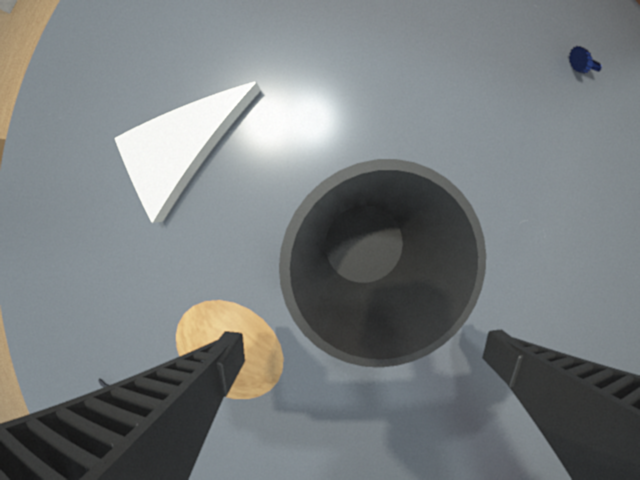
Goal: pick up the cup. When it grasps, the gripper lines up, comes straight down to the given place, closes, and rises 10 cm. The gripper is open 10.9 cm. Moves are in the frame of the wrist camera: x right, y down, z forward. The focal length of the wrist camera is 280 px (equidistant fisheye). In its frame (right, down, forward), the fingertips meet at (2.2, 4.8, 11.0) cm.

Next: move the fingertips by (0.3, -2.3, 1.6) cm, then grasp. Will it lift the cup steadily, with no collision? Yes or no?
Yes

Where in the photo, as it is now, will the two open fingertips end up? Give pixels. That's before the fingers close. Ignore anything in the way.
(256, 290) and (476, 291)

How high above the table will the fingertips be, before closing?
3.4 cm

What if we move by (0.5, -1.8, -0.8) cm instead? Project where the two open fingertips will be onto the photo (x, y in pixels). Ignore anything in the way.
(248, 312) and (506, 309)

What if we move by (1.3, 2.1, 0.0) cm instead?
(277, 390) and (499, 378)

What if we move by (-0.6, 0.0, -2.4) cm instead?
(212, 370) and (502, 366)

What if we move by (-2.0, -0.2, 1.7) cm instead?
(214, 328) and (433, 334)
